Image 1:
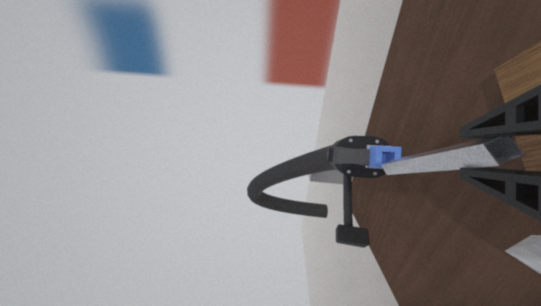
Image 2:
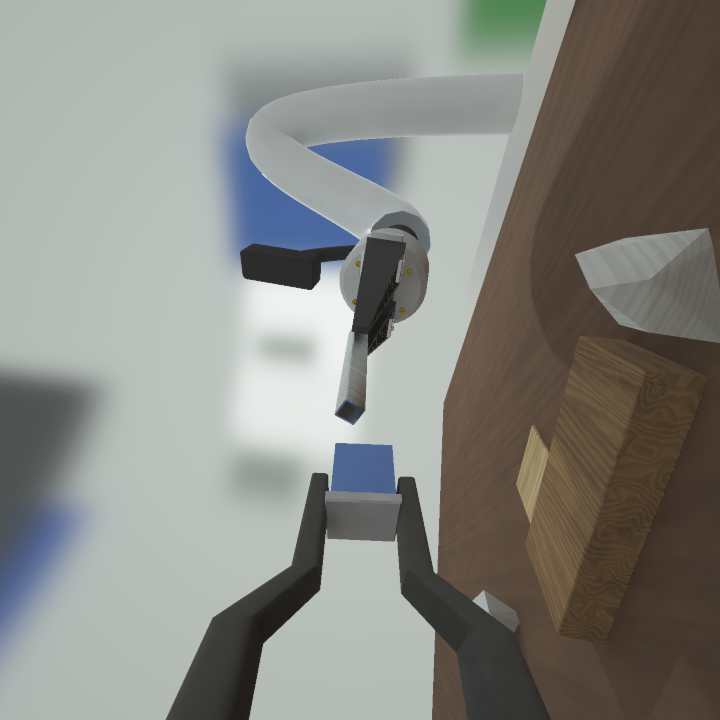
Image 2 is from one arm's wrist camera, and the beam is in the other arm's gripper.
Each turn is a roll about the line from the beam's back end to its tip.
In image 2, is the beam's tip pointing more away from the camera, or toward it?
toward

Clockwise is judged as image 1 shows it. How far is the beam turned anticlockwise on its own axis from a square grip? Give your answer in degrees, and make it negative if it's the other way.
27

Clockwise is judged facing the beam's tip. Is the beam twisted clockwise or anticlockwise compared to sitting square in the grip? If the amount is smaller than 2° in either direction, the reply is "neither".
clockwise

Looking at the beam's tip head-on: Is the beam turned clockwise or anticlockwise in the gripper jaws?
clockwise

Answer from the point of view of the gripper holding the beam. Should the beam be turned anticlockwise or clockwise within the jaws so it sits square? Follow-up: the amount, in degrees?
27° clockwise
